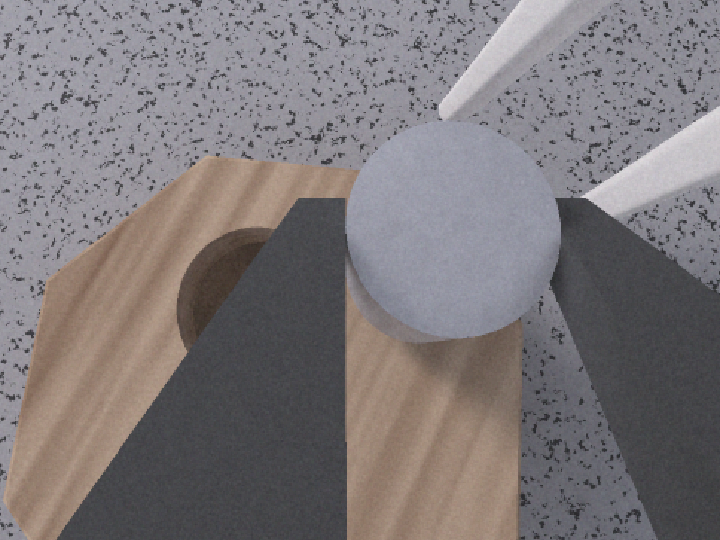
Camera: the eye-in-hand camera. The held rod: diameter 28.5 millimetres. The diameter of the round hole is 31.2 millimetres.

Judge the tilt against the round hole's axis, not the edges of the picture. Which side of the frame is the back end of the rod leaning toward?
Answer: Left

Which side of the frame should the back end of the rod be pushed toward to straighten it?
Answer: Right

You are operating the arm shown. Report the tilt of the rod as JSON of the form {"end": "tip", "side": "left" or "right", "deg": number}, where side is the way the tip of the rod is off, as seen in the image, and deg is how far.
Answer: {"end": "tip", "side": "right", "deg": 2.5}

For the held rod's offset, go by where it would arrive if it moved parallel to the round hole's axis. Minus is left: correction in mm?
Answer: -32.3 mm

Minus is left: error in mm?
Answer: 32.3 mm

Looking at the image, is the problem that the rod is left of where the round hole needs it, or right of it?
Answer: It's right of it.

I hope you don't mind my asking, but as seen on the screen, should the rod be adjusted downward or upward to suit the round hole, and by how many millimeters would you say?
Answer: Downward, 6.9 mm
